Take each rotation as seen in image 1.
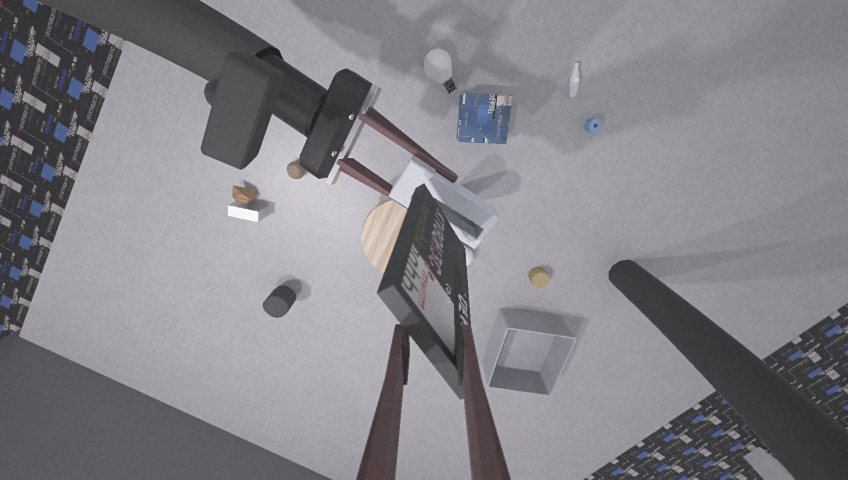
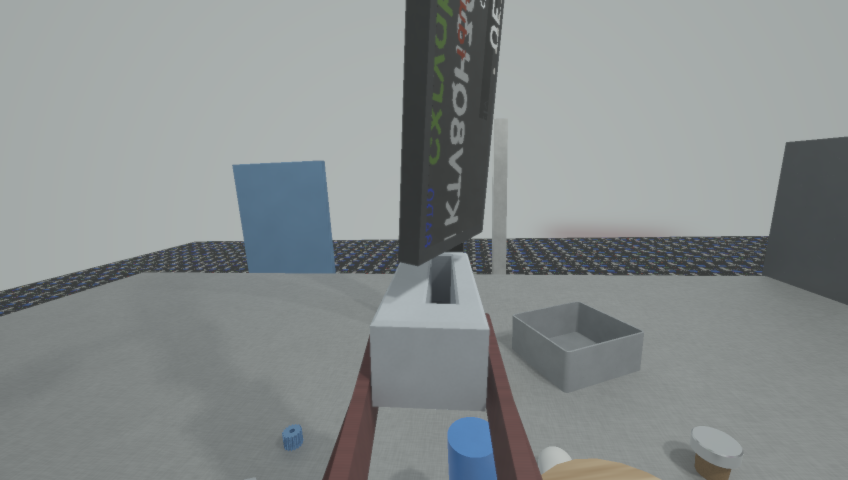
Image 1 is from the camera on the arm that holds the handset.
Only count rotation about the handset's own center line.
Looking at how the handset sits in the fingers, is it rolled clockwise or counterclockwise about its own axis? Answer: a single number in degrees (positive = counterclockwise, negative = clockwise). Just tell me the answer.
31
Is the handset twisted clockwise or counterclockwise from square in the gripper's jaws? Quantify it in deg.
Counterclockwise, 31°
